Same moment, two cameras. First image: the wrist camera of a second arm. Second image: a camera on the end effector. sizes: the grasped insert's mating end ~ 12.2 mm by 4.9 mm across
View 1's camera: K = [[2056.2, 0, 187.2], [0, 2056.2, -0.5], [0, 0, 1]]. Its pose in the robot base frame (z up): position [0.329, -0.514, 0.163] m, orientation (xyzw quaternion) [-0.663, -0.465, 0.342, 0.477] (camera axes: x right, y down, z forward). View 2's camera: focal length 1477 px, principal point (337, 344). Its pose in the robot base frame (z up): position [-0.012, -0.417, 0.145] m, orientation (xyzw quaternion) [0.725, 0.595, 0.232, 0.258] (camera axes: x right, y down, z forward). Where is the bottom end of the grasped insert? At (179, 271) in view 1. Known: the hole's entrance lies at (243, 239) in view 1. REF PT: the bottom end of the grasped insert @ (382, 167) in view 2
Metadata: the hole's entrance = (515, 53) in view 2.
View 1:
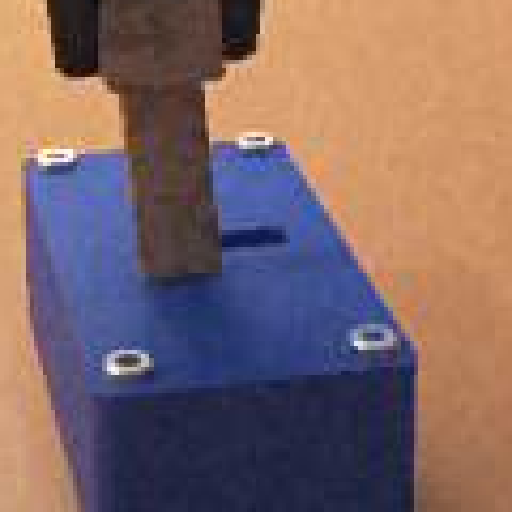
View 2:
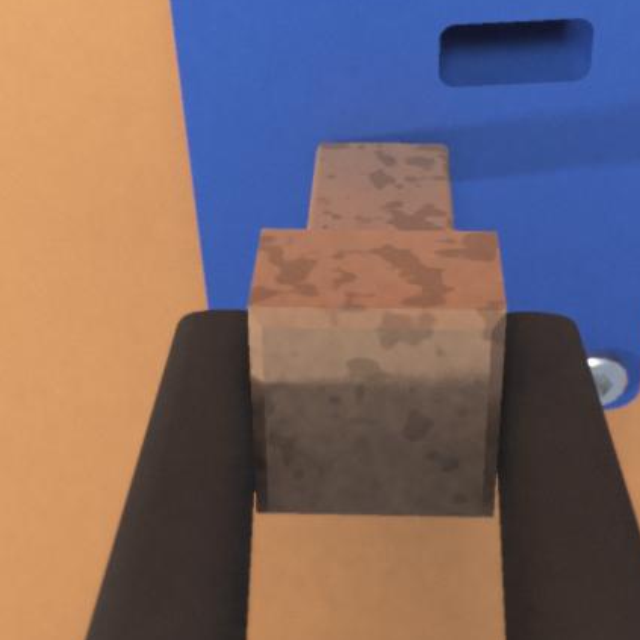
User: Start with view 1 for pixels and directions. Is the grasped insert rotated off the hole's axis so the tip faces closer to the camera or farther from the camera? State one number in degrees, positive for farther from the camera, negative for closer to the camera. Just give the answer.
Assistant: -9
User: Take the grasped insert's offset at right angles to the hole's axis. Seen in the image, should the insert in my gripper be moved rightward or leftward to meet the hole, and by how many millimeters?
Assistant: Rightward, 10 mm
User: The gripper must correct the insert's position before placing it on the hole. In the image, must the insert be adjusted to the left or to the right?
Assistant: To the right
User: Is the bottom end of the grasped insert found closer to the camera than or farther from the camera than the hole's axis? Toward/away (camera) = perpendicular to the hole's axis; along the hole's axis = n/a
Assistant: closer
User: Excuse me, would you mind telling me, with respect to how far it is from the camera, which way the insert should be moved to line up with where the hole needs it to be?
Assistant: Farther from the camera
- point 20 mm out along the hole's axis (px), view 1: (243, 118)
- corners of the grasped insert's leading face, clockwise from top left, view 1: (137, 272), (217, 260), (222, 269), (141, 281)
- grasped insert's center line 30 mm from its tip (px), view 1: (158, 74)
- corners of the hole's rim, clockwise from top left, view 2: (439, 25), (594, 17), (589, 80), (438, 87)
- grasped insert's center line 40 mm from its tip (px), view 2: (376, 400)
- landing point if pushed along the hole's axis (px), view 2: (381, 161)
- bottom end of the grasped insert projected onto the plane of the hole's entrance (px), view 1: (179, 276)
